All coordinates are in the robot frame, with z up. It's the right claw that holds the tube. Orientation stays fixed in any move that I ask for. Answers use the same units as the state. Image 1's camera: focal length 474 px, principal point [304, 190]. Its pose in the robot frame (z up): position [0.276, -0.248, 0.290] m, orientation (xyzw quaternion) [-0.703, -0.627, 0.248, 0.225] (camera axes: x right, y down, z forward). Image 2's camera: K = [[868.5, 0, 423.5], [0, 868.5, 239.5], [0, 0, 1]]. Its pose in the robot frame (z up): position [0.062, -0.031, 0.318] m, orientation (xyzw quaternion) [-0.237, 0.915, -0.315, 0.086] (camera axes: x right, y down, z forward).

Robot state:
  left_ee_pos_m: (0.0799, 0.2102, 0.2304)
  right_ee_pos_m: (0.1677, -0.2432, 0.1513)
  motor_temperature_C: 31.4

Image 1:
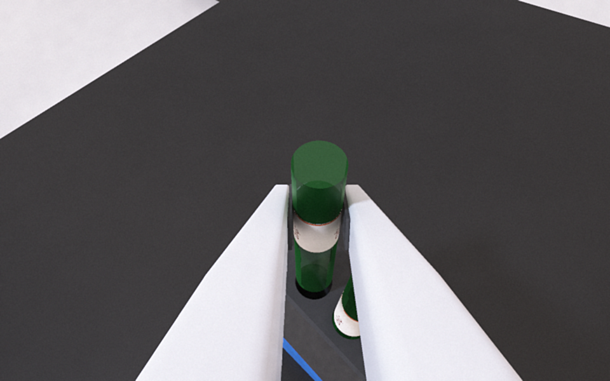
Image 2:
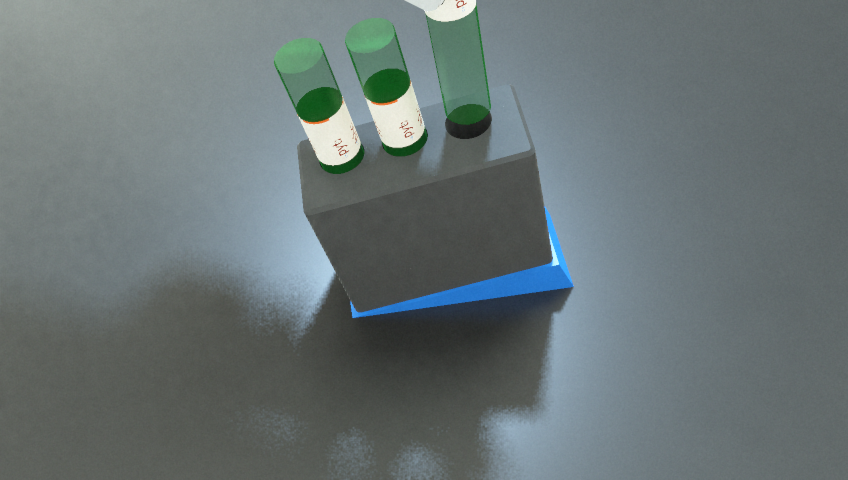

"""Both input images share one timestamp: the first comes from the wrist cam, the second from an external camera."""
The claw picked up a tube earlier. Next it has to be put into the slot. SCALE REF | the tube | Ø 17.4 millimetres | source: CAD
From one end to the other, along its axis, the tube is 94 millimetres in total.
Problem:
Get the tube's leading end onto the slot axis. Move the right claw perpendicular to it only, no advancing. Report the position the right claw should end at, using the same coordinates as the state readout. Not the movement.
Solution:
(0.1687, -0.2430, 0.1511)

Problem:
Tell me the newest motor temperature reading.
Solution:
31.4 C
